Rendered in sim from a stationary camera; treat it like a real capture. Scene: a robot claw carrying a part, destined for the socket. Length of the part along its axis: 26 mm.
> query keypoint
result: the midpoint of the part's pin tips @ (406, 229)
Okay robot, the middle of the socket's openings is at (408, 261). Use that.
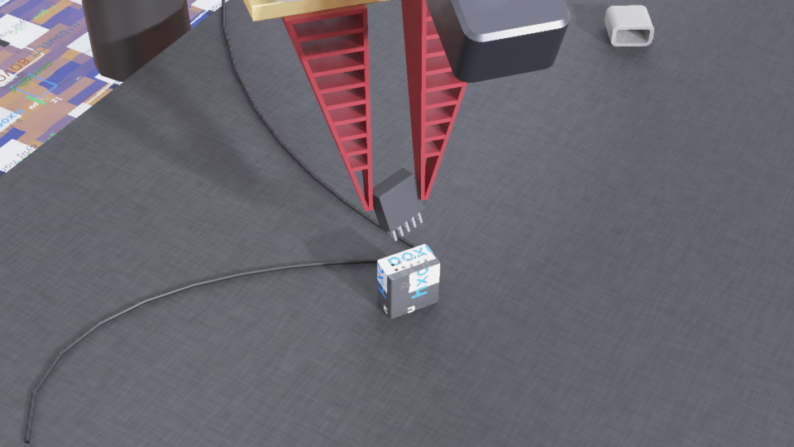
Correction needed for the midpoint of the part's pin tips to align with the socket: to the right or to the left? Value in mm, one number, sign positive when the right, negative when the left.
1.6
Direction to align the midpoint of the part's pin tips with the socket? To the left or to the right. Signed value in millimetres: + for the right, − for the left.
1.6
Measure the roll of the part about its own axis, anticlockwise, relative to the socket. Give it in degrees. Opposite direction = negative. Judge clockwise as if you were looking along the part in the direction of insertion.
11.3
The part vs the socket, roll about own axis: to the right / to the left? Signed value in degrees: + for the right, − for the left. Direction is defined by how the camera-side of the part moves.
11.3
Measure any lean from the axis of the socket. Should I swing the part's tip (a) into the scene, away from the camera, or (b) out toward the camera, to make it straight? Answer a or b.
a
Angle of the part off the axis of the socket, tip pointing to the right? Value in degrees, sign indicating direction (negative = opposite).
15.0
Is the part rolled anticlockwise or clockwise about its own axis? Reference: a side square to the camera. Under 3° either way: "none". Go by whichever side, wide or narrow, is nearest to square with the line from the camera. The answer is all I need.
anticlockwise
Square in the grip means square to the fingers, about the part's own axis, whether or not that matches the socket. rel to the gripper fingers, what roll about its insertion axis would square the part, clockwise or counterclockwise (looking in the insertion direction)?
clockwise
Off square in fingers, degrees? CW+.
-20.8°
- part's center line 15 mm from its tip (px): (397, 202)
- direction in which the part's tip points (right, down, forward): [0.25, 0.75, 0.61]
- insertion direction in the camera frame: [-0.01, 0.74, 0.68]
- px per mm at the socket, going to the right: 2.3
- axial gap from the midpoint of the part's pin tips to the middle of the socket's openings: 19.8 mm
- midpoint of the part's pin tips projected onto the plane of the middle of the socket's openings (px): (405, 262)
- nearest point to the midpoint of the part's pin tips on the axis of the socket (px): (409, 228)
